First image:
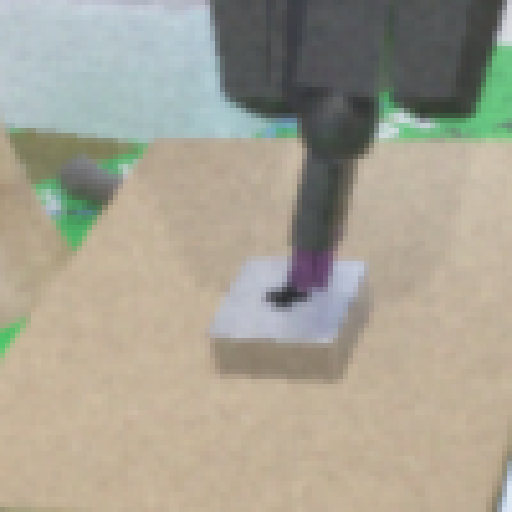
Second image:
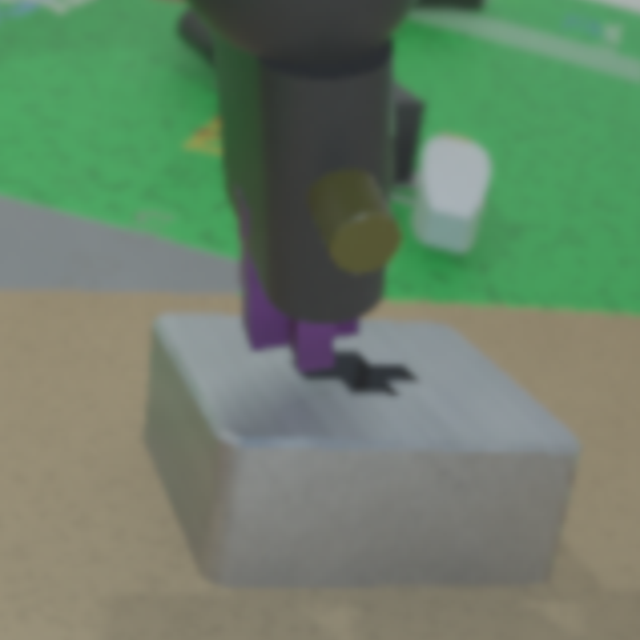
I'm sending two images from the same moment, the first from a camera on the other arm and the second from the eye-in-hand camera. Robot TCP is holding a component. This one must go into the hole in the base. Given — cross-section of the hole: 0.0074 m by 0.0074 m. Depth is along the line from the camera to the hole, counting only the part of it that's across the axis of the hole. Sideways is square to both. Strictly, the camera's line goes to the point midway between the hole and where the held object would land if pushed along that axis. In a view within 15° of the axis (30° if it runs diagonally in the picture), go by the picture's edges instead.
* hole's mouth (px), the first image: (287, 296)
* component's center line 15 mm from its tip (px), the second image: (299, 113)
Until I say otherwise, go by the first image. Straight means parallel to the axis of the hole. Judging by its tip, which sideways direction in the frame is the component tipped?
Left
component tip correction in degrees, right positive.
20.3
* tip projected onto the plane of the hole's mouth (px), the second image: (296, 369)
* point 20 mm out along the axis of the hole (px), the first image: (267, 187)
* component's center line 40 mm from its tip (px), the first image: (356, 27)
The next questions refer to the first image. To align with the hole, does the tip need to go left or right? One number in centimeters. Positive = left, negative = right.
0.33
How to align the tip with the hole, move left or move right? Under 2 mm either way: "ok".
left
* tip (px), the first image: (307, 285)
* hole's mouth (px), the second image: (355, 371)
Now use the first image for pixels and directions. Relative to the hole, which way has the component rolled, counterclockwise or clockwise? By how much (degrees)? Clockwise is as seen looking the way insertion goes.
0.0 deg
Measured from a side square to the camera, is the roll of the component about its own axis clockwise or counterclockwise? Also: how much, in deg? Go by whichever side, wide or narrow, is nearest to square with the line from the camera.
Hard to tell from this view: somewhere between 37.0 deg clockwise and 14.0 deg counterclockwise. A closer look or another angle would help.
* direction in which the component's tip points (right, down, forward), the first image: [-0.16, 0.92, 0.36]
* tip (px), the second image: (301, 332)
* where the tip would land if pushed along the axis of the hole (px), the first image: (309, 297)
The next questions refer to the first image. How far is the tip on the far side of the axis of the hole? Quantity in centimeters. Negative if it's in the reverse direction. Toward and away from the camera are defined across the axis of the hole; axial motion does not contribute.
-0.15
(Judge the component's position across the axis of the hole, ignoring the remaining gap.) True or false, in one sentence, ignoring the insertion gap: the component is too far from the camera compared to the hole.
False, it is not too far from the camera.
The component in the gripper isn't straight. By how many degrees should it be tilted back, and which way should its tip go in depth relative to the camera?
17.2°, tip away from the camera
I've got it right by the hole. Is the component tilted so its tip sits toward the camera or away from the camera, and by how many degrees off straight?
Tip toward the camera, 17.2°
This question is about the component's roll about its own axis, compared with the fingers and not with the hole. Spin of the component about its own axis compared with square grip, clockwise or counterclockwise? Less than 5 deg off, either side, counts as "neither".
neither
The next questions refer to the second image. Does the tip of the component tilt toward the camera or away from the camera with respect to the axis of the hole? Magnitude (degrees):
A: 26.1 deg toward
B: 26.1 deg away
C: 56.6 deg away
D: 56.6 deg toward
B
